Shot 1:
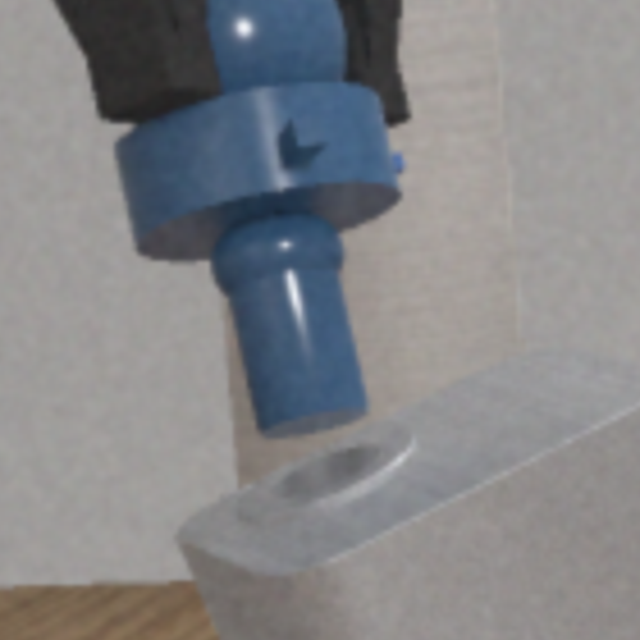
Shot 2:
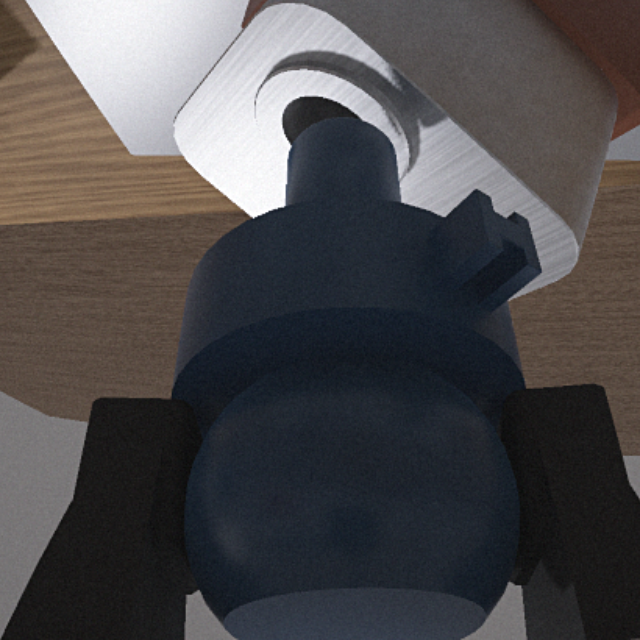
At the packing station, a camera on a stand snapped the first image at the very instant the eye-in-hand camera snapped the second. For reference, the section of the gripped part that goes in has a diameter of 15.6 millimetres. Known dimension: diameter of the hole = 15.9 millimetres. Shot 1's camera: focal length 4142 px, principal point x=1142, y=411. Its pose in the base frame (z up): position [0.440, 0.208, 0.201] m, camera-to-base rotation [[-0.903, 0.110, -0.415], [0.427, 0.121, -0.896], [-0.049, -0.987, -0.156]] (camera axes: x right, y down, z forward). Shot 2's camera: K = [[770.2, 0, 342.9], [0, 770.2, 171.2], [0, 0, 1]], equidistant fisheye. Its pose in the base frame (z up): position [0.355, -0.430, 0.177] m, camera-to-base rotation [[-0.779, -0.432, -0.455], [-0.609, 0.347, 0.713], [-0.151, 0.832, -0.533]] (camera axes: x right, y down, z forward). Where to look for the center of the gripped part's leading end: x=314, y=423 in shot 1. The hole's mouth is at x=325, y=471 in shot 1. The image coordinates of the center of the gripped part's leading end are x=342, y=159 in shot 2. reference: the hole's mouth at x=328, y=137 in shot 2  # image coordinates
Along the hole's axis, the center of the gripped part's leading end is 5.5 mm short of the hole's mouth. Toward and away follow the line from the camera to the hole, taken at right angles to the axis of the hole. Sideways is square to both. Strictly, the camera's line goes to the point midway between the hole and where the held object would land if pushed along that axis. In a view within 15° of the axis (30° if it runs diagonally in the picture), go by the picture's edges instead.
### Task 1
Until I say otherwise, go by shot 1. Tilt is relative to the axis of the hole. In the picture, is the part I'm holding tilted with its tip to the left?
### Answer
Yes
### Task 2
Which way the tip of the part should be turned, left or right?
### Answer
It should be turned to the right.
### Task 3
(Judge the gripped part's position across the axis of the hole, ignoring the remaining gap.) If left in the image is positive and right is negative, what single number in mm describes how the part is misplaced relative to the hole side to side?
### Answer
-1.1 mm
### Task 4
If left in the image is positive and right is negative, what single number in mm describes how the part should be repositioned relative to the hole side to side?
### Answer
+1.1 mm
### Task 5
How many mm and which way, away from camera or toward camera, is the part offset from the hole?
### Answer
5.2 mm away from the camera.
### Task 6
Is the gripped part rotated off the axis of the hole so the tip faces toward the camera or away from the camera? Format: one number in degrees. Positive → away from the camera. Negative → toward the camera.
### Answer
-24.4
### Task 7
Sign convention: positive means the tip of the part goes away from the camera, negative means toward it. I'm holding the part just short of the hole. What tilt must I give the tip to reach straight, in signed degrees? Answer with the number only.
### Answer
24.4
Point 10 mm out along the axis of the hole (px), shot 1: x=297, y=405
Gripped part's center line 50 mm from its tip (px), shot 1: x=236, y=78
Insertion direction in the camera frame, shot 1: [0.32, 0.90, 0.31]
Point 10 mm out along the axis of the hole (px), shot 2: x=298, y=181
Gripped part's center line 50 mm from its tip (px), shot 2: x=350, y=477
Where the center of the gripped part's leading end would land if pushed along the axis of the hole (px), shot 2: x=357, y=135
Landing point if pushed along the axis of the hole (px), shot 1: x=329, y=459
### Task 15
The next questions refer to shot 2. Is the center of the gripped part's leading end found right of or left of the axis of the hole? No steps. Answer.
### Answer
Right
